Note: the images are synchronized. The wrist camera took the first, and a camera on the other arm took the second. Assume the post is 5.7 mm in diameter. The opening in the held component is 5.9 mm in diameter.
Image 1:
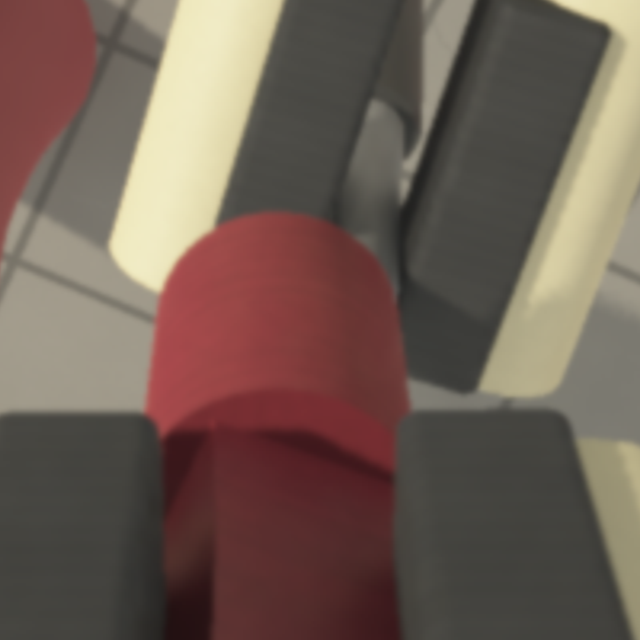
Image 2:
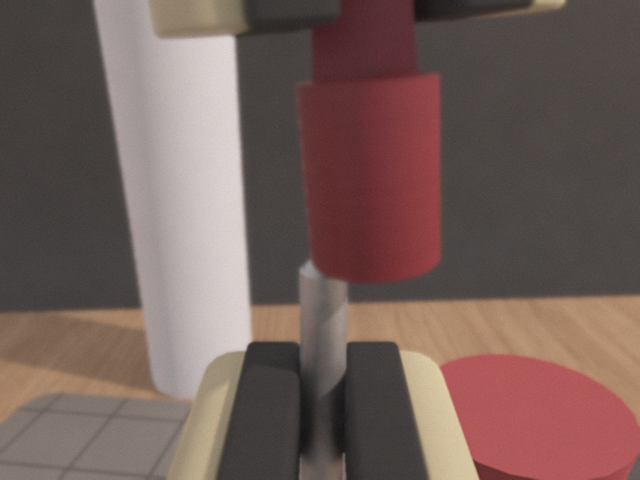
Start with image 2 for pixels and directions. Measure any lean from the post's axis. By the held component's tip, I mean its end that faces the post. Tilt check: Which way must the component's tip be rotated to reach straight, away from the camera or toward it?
The tip must be rotated 2° toward the camera.
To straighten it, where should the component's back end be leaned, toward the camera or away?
It should be leaned away from the camera.
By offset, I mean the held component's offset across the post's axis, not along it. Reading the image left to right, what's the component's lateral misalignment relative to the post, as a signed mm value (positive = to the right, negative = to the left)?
+6 mm
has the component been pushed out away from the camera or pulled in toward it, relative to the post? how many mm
pulled in toward the camera, 5 mm
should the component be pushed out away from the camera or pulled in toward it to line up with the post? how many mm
pushed out away from the camera, 5 mm
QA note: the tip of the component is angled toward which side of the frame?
Right
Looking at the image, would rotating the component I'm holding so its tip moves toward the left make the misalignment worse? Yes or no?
No
